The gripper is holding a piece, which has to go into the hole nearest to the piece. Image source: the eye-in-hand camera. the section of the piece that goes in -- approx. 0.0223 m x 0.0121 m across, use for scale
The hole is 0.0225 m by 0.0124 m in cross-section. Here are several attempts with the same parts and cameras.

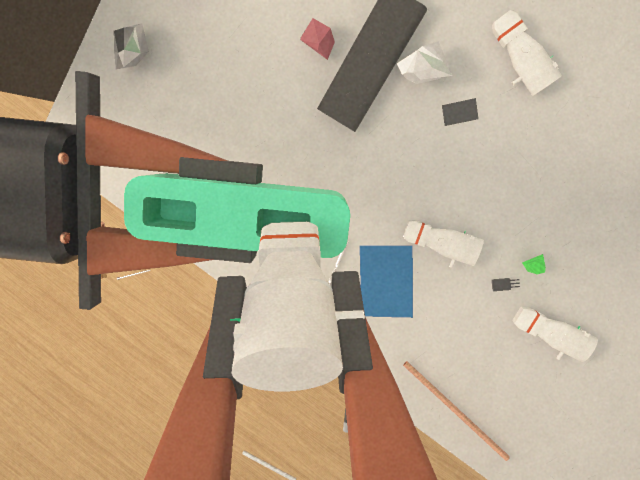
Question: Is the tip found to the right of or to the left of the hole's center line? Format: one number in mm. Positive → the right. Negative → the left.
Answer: +3.4
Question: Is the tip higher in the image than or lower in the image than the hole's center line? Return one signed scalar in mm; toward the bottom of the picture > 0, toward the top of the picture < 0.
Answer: +2.1
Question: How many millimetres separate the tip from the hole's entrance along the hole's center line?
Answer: Unclear when looking along the axis: roughly 0 to 9 mm. A side view would settle it.

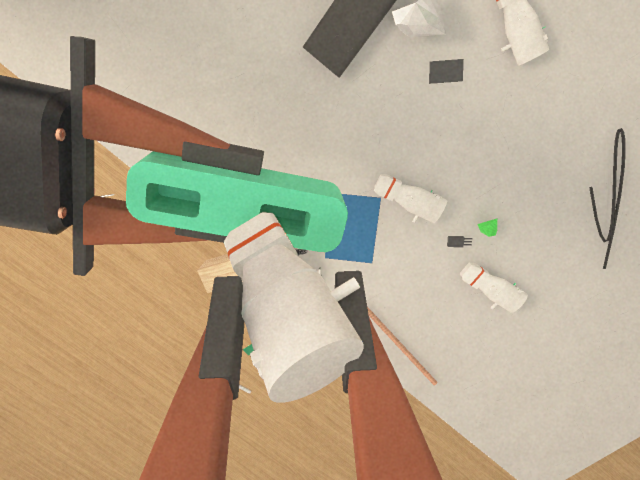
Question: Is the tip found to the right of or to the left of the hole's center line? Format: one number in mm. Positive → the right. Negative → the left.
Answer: -13.2
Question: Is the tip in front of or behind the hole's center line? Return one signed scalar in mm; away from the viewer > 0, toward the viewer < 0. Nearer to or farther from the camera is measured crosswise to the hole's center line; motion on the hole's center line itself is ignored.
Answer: -1.2
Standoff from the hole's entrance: 17.6 mm

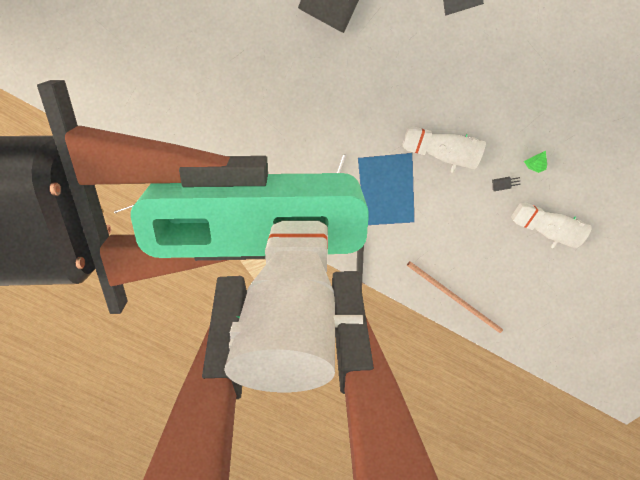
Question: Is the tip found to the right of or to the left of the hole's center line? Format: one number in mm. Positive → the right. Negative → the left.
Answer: 0.0
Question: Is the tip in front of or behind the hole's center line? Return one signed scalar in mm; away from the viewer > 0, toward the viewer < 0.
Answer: +0.1
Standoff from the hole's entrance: 0.9 mm

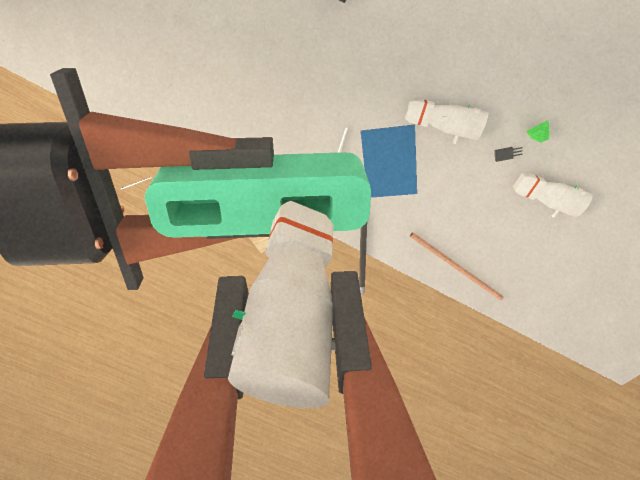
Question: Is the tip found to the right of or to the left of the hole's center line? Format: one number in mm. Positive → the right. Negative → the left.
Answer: -1.2
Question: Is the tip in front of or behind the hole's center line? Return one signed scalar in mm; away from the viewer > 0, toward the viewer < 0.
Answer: -4.5
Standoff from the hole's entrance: 13.7 mm

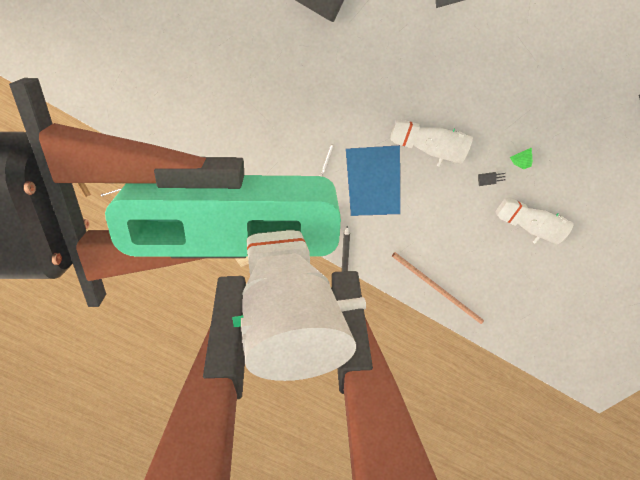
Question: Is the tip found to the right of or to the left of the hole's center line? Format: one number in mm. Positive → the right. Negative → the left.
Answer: +0.3
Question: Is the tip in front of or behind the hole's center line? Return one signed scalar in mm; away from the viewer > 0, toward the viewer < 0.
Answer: +2.0
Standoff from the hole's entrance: 4.1 mm
